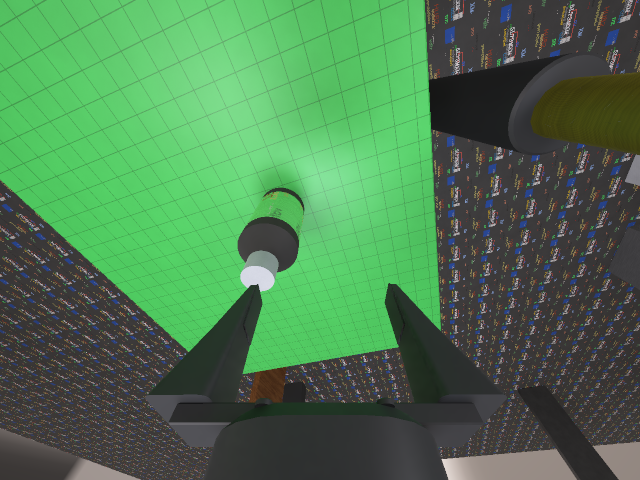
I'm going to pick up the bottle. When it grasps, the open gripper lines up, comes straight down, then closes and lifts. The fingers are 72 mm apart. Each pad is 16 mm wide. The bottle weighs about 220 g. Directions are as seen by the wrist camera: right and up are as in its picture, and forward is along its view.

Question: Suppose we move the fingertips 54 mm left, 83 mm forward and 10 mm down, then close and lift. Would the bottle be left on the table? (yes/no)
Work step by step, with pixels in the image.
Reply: Open fingertips: [227, 283] and [303, 282]
Their height above the table: 123 mm
Way in: clear.
The fingers overlap it by 17 mm from their tips.
They meet a corner or a slope.
That's too steep for friction to hold.
Answer: yes

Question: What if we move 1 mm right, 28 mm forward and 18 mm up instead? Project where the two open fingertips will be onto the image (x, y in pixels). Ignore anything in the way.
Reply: [273, 258] and [376, 257]

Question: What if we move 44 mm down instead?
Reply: [260, 370] and [386, 369]

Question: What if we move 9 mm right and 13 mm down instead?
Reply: [277, 317] and [402, 316]

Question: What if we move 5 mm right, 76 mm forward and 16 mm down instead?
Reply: [288, 291] and [366, 290]
